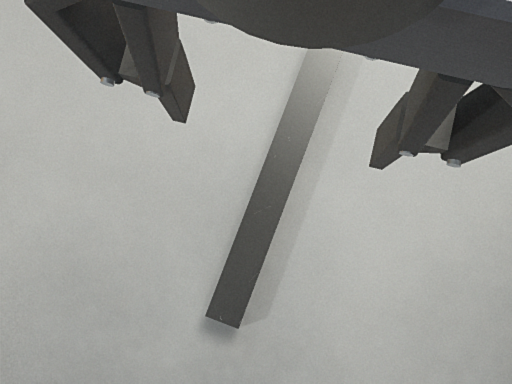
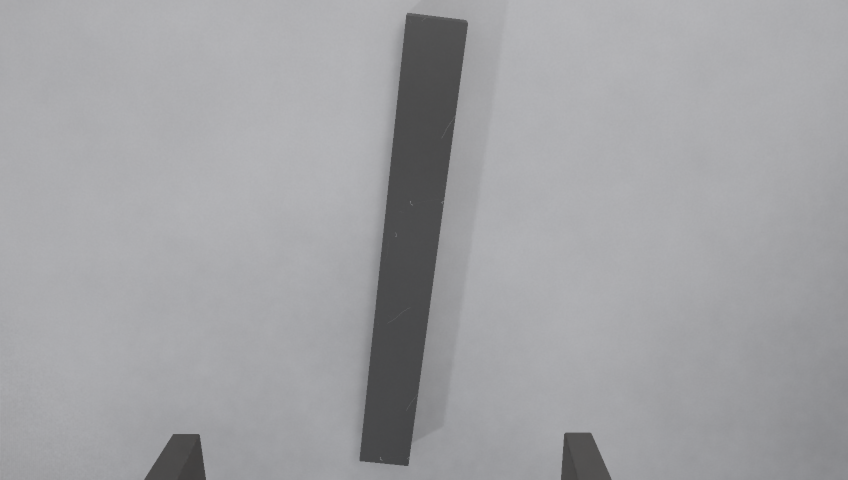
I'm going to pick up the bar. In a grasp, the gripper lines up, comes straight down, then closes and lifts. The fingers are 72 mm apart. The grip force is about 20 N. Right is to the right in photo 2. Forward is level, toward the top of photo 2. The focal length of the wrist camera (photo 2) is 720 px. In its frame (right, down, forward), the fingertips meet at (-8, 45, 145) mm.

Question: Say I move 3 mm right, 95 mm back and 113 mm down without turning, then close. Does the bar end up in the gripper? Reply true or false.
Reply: false
